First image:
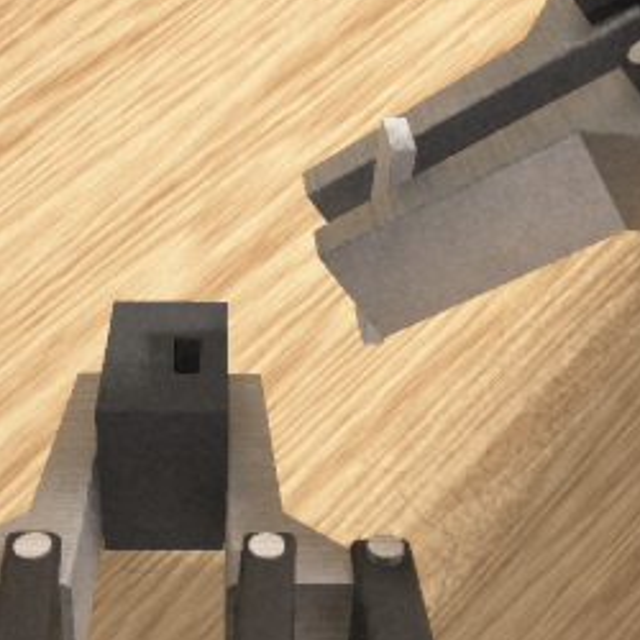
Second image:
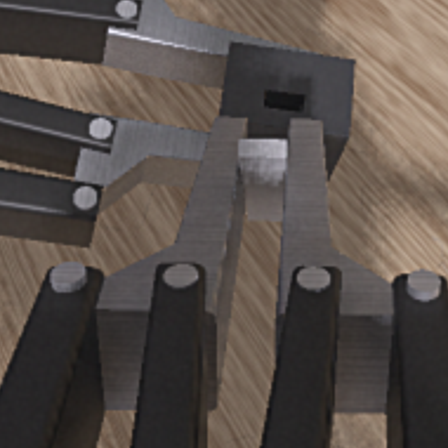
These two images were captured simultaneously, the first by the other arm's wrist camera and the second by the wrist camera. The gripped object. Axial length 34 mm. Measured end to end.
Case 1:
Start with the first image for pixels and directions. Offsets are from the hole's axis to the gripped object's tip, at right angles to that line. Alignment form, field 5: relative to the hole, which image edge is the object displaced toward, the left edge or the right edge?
Right edge

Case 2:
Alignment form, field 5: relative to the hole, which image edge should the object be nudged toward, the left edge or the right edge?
Left edge

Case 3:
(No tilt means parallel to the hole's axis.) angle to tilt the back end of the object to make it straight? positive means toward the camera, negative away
-8°

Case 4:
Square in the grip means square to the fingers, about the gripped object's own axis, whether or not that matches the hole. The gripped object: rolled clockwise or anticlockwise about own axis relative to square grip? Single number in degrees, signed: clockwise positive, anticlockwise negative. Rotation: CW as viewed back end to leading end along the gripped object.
0
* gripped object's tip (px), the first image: (368, 326)
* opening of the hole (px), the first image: (186, 354)
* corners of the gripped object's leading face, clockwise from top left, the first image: (354, 309), (374, 308), (383, 344), (362, 344)
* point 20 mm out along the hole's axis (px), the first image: (185, 243)
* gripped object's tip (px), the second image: (268, 213)
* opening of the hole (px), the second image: (285, 100)
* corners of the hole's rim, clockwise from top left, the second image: (266, 88), (306, 94), (304, 112), (263, 106)
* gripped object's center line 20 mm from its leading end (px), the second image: (265, 178)
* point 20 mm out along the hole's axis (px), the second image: (297, 59)
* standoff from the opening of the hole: 6.7 mm
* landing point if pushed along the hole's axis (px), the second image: (264, 223)
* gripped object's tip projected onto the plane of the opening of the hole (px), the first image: (364, 361)
